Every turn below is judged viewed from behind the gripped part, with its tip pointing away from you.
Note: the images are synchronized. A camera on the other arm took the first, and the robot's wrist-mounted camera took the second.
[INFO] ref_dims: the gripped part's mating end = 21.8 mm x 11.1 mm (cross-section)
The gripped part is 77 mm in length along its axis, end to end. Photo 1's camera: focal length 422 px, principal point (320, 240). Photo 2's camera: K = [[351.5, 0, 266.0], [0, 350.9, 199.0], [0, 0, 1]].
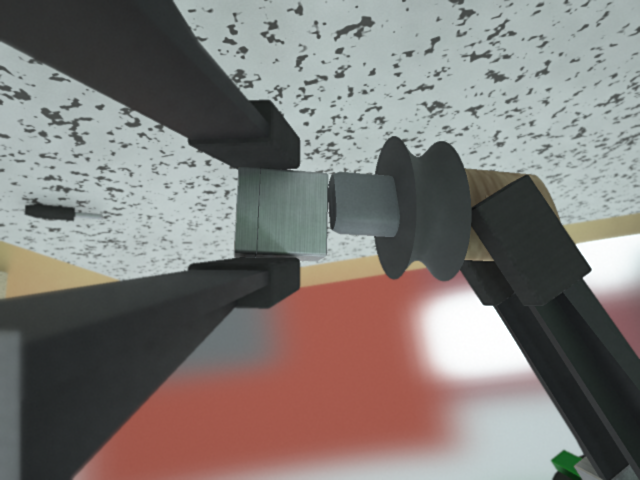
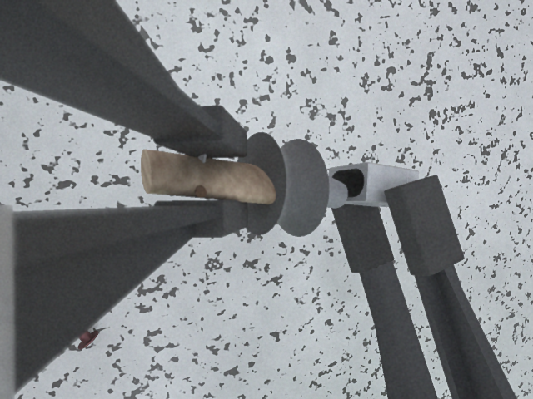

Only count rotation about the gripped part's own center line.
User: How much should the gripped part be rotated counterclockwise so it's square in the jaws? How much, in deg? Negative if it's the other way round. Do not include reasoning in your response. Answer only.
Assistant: +20
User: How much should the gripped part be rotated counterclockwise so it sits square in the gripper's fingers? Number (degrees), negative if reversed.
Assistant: +20
